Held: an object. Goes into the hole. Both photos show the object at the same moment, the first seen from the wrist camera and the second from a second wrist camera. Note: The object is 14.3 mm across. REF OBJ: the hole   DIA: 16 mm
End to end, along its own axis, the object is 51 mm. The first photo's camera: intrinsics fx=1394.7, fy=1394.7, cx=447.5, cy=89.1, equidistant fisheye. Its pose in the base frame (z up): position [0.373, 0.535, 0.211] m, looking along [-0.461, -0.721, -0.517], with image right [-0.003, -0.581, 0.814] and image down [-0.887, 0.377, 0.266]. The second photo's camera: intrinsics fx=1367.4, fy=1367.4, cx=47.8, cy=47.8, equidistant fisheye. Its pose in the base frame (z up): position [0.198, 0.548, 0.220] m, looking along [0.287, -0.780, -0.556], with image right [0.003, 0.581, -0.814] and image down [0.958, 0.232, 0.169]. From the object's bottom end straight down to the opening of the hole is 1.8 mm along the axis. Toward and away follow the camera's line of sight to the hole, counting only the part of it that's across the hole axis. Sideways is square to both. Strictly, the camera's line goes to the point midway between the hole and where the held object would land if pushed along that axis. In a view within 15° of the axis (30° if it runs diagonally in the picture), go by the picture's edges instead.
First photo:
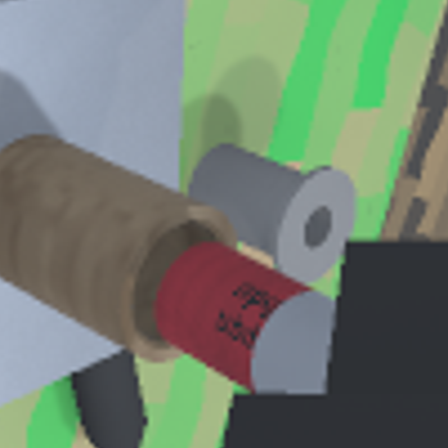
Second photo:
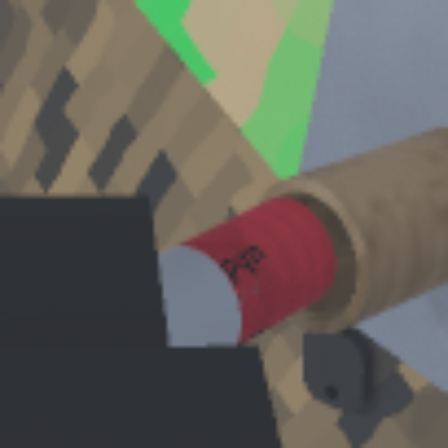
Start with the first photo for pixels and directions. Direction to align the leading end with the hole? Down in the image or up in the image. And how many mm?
up, 0.2 mm
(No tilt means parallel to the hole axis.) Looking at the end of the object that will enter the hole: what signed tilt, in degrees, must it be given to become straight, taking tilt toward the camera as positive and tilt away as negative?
7°
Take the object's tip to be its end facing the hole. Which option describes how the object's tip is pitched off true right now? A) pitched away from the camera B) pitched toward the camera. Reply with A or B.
A
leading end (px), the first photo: (198, 294)
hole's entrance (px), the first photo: (181, 284)
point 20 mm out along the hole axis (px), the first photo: (303, 344)
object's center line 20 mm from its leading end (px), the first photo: (307, 354)
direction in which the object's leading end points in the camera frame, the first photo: [-0.75, -0.25, 0.62]
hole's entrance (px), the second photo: (307, 256)
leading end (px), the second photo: (293, 249)
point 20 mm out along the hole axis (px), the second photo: (190, 300)
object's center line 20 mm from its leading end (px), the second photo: (185, 308)
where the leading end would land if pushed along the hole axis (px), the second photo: (303, 245)
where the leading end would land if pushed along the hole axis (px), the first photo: (187, 289)
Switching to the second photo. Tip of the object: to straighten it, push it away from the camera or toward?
Toward
